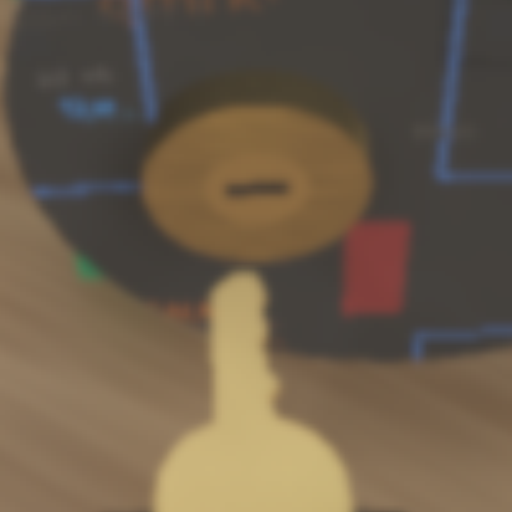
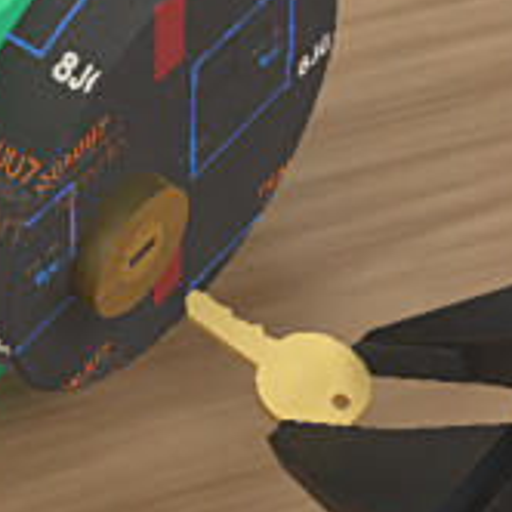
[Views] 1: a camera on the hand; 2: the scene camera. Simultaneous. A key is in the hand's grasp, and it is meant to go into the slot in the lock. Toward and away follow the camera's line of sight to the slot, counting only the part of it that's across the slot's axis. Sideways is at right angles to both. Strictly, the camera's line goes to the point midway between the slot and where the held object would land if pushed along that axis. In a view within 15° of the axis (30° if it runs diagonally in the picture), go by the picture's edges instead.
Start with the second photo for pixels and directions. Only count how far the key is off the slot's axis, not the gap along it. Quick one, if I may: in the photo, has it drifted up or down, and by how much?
Down, 2.8 mm
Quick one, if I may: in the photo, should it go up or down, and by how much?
Up, 2.8 mm
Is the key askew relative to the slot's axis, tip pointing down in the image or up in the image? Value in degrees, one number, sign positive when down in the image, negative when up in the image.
-3.8
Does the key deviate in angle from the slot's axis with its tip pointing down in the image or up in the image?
Up
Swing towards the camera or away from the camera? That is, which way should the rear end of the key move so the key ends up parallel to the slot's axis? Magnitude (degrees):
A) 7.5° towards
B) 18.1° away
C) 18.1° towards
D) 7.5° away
A
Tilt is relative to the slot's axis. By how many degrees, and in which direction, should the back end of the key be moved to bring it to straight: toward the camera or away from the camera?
7.5°, toward the camera
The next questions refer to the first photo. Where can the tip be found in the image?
(244, 277)
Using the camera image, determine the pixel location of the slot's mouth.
(257, 188)
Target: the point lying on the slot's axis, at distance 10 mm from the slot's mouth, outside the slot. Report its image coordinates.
(258, 242)
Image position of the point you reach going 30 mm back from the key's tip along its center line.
(251, 486)
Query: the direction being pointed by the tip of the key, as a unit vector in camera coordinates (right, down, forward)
[-0.04, -0.94, 0.33]
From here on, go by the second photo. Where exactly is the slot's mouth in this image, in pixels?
(142, 252)
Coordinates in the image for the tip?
(189, 296)
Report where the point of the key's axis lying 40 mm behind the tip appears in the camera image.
(337, 404)
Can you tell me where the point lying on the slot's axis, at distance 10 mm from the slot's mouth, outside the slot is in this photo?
(178, 274)
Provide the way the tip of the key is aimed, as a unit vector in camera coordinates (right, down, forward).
[-0.80, -0.53, 0.27]
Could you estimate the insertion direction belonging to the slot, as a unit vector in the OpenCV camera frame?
[-0.82, -0.43, 0.39]
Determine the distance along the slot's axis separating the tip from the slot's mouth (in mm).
14.6 mm
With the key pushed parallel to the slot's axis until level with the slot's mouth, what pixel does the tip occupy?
(136, 263)
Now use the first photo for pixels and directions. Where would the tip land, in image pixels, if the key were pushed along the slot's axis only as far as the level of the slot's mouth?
(242, 198)
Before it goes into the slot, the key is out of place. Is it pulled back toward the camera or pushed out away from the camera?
Pushed out
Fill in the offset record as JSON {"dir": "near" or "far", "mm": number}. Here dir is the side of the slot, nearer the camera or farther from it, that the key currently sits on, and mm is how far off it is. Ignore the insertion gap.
{"dir": "far", "mm": 1.9}
